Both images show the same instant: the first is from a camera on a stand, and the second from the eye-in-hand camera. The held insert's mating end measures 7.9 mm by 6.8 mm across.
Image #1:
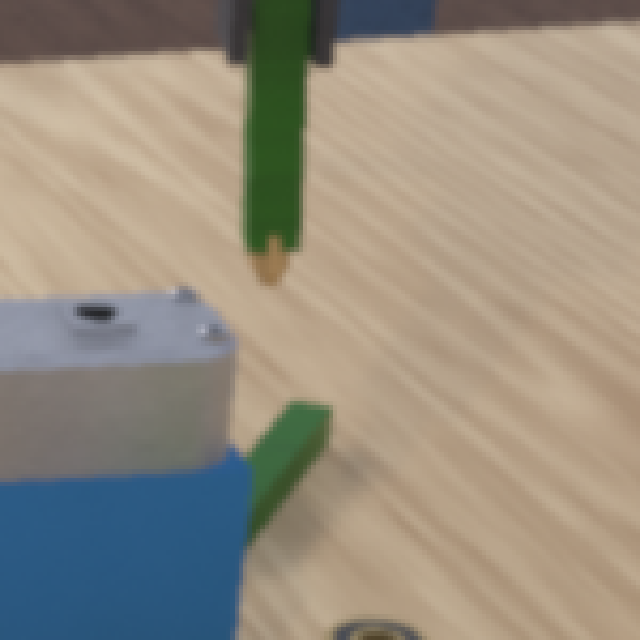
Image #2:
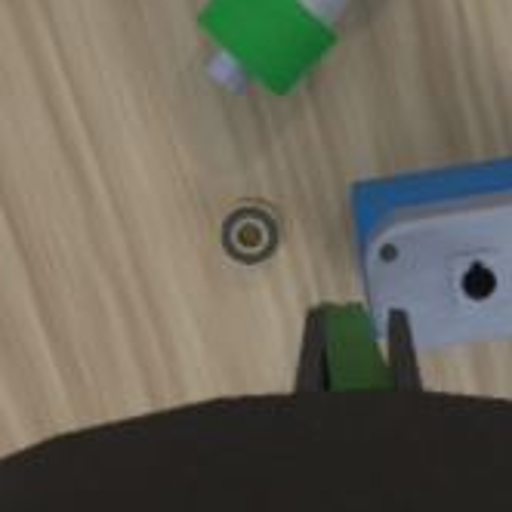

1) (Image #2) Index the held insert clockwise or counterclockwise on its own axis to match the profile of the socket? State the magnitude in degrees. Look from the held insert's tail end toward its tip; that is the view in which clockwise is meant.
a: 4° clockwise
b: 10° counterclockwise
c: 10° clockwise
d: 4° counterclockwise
b
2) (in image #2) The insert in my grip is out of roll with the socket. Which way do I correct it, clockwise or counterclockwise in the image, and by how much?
Counterclockwise, by 10°.
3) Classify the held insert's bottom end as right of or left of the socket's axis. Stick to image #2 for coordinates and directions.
left
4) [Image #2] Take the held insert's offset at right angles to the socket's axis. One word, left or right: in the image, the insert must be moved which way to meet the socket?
right
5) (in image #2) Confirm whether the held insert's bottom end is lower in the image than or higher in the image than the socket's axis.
lower
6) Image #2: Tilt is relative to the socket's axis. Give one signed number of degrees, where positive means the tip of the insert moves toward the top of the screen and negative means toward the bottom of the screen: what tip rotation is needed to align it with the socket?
3
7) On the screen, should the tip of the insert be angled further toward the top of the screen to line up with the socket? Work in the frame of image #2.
Yes
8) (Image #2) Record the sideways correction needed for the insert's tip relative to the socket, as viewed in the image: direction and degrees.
Right, 4°
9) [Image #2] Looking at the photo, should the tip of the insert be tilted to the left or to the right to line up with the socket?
To the right.
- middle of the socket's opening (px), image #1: x=96, y=312
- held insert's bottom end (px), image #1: x=269, y=282
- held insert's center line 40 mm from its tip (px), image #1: x=277, y=55
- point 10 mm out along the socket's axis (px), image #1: x=99, y=255
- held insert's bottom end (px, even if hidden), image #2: x=338, y=315
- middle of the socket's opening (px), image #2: x=478, y=283
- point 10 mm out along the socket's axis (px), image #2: x=484, y=294
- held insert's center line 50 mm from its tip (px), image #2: x=354, y=381
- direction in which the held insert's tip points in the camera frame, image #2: [-0.06, -0.20, 0.98]
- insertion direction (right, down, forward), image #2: [0.01, -0.24, 0.97]
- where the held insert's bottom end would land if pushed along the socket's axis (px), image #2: x=338, y=311
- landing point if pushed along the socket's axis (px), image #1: x=267, y=300
